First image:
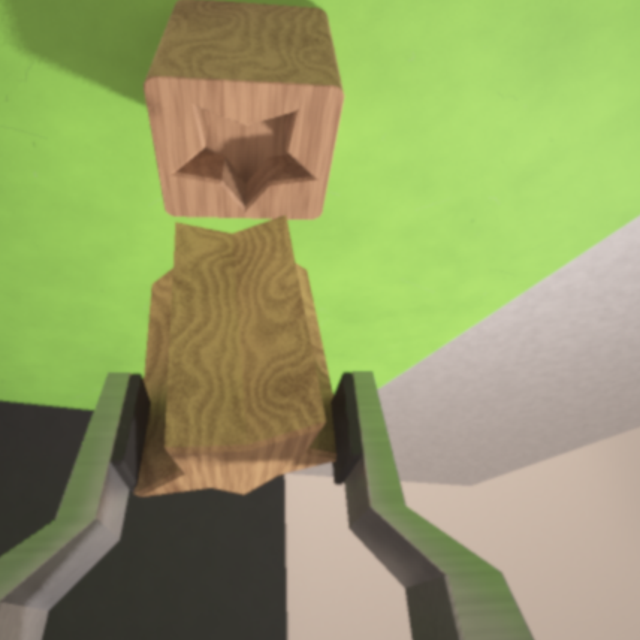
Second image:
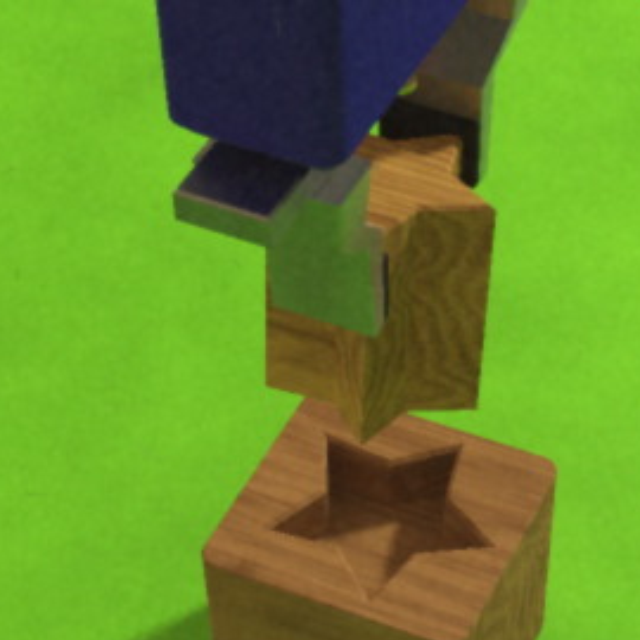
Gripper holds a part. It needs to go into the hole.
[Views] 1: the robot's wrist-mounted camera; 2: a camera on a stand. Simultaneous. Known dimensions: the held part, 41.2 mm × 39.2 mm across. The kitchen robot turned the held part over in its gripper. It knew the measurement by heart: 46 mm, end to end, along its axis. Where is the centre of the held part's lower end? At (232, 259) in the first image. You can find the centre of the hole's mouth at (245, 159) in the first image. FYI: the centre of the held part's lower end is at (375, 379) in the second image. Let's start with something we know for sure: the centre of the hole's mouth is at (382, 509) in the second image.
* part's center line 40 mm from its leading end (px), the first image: (243, 433)
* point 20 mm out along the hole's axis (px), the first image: (242, 206)
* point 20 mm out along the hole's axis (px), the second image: (381, 442)
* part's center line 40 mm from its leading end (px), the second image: (383, 202)
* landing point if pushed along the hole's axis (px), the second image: (377, 513)
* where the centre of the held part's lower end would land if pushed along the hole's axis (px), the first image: (240, 158)

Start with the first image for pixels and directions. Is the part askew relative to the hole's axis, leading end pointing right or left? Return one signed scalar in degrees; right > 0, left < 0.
-7

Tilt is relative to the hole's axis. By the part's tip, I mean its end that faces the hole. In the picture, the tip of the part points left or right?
left
